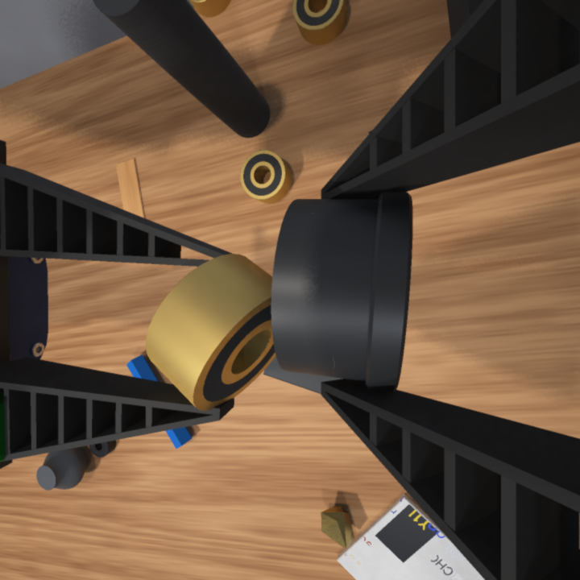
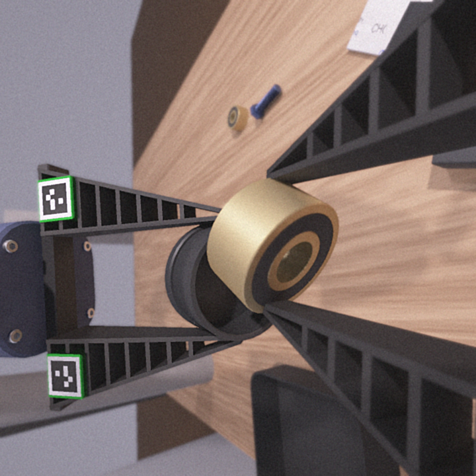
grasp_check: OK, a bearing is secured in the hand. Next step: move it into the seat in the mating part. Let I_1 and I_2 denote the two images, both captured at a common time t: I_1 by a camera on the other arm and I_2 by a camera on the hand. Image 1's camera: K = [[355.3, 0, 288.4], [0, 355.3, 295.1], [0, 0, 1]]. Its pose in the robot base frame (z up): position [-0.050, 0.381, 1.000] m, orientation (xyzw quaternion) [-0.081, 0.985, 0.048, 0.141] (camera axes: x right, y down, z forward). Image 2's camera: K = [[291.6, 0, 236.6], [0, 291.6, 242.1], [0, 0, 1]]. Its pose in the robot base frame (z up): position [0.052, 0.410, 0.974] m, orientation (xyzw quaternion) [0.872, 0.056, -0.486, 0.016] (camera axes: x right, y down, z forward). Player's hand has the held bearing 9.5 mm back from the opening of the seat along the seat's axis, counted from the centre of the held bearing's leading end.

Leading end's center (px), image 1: (252, 352)
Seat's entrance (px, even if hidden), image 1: (296, 286)
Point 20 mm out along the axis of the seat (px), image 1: (218, 280)
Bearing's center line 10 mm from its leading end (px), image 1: (223, 327)
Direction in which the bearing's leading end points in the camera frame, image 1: [0.74, 0.56, -0.36]
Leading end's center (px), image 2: (256, 232)
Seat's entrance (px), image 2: (245, 282)
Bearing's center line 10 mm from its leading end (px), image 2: (278, 249)
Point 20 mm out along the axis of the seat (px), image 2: (282, 291)
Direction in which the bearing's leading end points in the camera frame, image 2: [-0.58, -0.51, 0.64]
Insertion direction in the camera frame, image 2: [-0.49, -0.01, 0.87]
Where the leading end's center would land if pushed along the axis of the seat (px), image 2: (240, 233)
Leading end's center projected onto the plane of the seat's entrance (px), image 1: (290, 356)
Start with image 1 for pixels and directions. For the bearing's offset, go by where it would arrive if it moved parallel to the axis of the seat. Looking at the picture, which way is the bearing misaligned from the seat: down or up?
Down
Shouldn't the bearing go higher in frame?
Yes
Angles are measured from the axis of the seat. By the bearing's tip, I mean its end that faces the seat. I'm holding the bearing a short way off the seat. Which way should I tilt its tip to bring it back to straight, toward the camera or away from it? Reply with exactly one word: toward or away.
away
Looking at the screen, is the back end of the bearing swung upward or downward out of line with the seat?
upward
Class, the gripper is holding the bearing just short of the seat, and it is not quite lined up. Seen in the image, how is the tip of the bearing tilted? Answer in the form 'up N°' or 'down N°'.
down 31°
